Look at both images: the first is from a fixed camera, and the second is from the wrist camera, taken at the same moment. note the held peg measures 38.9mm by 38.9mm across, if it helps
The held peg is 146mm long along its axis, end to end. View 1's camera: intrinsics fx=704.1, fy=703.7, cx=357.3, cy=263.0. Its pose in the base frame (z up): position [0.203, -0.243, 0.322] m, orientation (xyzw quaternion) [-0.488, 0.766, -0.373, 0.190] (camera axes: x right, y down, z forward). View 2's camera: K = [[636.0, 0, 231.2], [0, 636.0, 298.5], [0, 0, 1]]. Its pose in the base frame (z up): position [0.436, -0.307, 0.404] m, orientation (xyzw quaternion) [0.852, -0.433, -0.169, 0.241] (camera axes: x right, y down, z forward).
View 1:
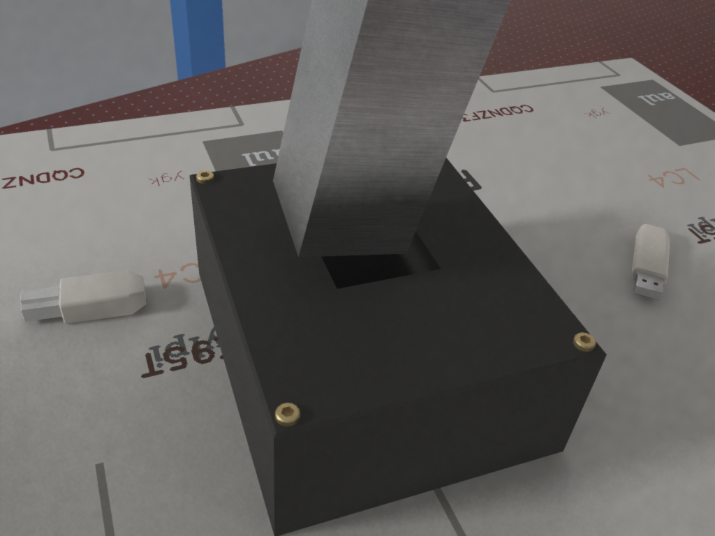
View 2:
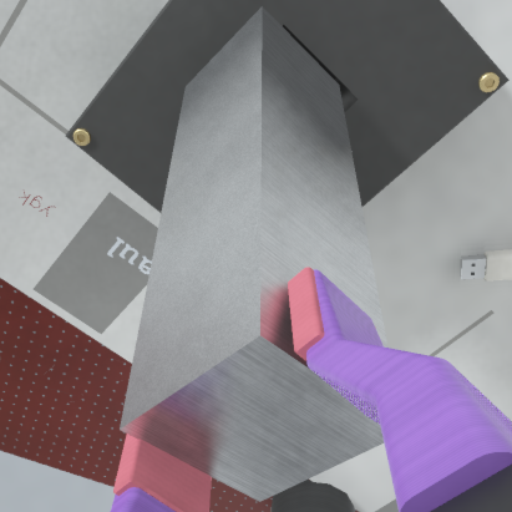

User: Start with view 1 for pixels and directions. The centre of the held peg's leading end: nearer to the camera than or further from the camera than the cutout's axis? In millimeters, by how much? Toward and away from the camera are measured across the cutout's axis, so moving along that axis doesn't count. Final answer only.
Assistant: 3.5 mm nearer
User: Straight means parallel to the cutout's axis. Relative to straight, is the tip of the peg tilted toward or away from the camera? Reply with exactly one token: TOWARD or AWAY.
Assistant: AWAY
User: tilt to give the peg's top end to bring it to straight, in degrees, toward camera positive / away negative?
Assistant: -2°
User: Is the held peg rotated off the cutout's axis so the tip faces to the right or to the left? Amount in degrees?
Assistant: 10 degrees left
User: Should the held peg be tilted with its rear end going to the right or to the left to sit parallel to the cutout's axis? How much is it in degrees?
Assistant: 10 degrees left
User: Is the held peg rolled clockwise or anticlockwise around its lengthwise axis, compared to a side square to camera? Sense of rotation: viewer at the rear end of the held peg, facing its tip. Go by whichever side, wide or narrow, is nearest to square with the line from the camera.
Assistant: anticlockwise
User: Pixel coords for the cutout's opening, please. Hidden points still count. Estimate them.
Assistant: x=370, y=244
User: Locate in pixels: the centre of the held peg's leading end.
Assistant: x=338, y=216
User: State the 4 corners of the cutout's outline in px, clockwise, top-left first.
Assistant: x=303, y=220, x=399, y=205, x=441, y=268, x=337, y=288
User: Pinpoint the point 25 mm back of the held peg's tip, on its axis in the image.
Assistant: x=355, y=159
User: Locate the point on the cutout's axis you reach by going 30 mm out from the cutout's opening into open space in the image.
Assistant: x=377, y=176
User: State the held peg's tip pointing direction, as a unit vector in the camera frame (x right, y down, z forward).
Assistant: [-0.25, 0.70, 0.67]
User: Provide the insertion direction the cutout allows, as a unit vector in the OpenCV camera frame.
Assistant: [-0.07, 0.76, 0.65]
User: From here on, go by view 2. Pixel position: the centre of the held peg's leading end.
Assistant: x=261, y=85
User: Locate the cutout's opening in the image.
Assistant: x=284, y=101
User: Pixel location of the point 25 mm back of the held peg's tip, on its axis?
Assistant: x=261, y=120
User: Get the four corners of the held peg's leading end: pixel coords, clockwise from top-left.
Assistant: x=262, y=6, x=339, y=84, x=261, y=153, x=185, y=86
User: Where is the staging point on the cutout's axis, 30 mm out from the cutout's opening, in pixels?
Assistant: x=283, y=127
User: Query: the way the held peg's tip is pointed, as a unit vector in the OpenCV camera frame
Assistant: [0.04, -0.70, 0.72]
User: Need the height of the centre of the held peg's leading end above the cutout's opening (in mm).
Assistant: 14.0
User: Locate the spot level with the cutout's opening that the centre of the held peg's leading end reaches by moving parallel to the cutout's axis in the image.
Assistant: x=263, y=75
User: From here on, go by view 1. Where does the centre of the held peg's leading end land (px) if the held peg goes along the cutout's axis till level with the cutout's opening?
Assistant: x=336, y=247
